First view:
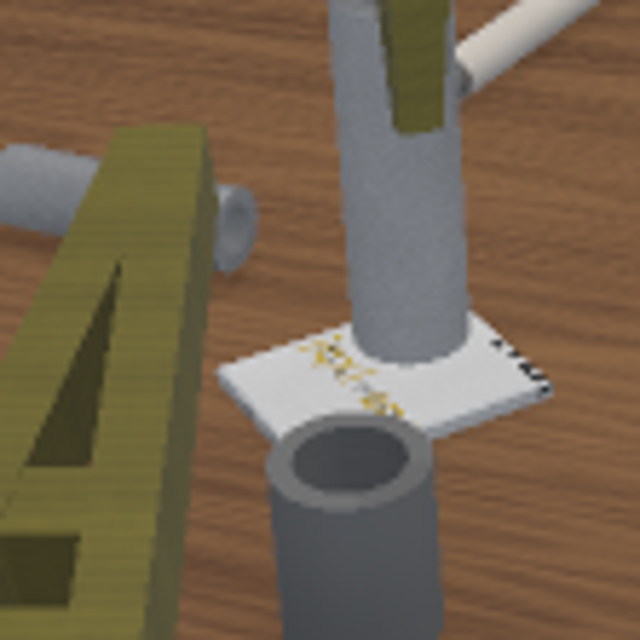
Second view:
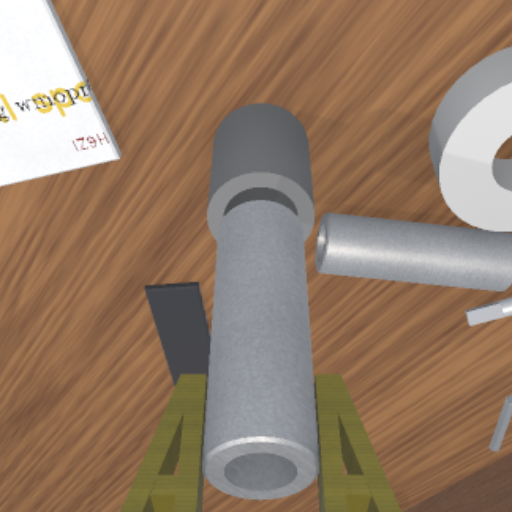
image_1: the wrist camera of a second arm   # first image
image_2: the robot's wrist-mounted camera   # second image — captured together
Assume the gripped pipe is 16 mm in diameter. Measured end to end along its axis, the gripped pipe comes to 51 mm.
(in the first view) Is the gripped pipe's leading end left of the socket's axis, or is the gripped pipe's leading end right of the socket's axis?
right
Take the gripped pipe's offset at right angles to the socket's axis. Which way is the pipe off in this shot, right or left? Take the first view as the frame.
It's off to the right.
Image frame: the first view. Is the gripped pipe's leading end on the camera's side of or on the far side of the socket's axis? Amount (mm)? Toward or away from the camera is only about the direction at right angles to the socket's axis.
1.9 mm to the far side
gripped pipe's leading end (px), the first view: (411, 332)
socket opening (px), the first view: (349, 458)
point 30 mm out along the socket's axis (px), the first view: (334, 271)
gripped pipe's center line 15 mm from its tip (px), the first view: (405, 236)
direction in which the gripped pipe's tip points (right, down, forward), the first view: [0.04, 0.90, 0.42]
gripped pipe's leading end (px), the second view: (260, 235)
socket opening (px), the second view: (260, 218)
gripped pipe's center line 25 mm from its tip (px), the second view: (260, 333)
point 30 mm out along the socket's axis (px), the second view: (260, 317)
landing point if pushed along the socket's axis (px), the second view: (260, 179)
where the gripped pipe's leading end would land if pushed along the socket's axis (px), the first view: (419, 444)
